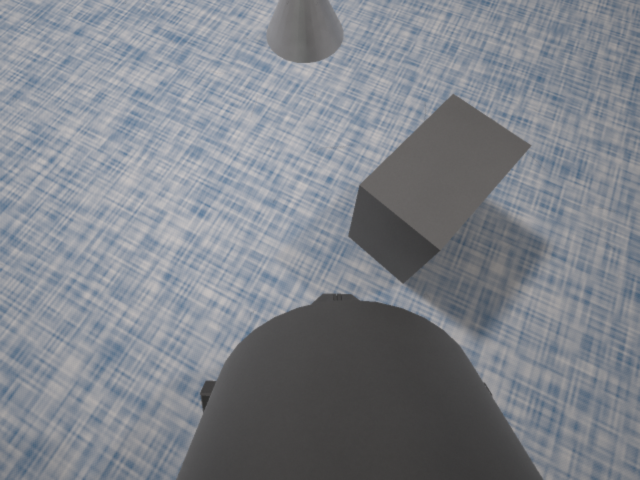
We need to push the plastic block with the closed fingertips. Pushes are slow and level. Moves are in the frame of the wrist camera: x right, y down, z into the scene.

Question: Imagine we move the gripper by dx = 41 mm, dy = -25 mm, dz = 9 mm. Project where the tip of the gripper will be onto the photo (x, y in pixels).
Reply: (415, 248)

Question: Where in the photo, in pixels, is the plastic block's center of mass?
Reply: (425, 197)

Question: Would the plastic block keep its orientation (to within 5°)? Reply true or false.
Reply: false
